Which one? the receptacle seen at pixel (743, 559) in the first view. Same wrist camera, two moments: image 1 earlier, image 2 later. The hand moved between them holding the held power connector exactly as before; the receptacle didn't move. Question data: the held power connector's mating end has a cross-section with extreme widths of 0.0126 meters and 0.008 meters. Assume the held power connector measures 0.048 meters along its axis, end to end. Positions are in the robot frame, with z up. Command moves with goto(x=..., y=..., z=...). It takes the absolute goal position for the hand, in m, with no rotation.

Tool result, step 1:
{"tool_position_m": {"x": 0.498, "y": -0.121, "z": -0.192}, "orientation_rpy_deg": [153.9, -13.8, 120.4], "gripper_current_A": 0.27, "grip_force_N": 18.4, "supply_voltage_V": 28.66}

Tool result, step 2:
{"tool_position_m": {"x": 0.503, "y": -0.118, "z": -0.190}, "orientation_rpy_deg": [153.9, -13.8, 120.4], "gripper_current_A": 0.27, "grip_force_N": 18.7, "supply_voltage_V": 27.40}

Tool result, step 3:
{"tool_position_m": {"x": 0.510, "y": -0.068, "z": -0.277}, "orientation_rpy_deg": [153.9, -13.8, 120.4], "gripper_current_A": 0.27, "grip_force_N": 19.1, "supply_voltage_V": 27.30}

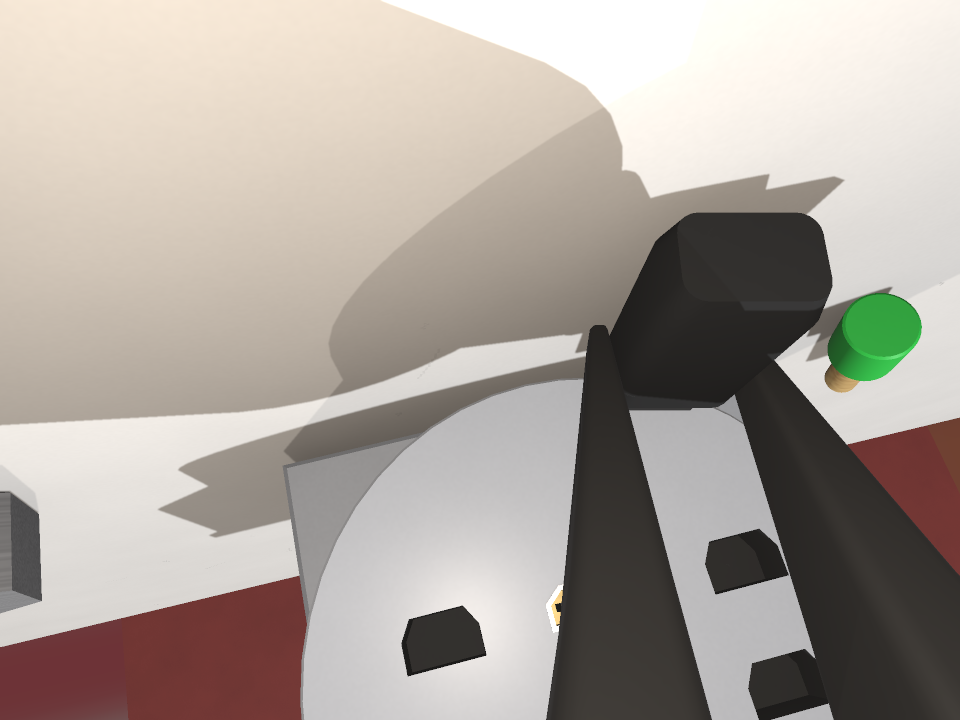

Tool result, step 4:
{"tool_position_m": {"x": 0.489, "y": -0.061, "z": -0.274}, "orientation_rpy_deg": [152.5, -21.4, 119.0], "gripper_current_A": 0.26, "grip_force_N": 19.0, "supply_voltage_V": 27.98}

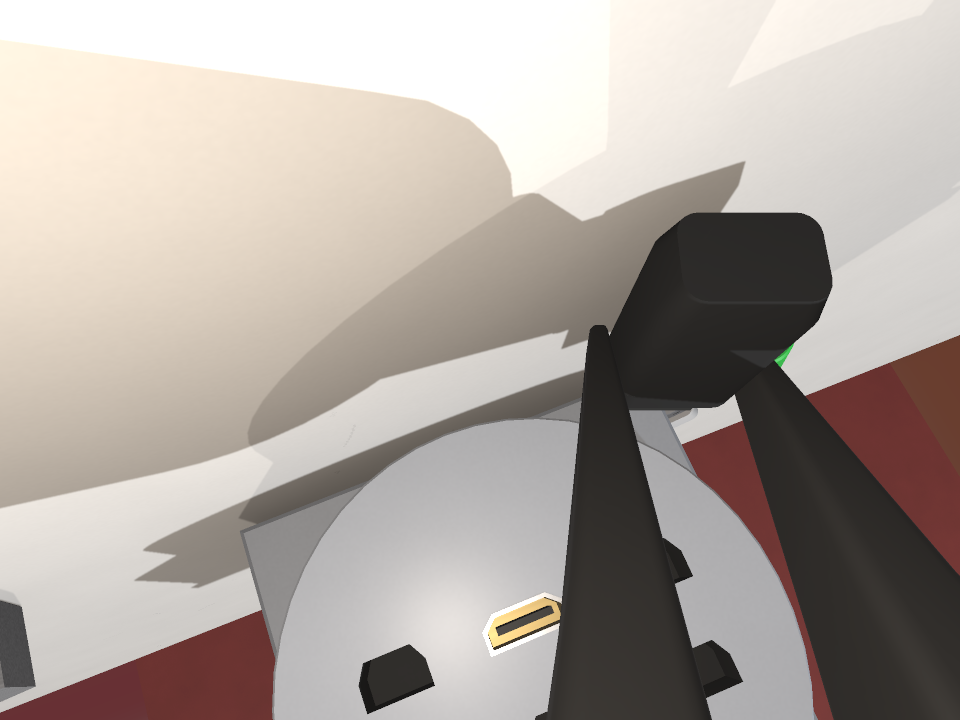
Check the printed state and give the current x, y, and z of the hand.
{"x": 0.489, "y": -0.061, "z": -0.274}
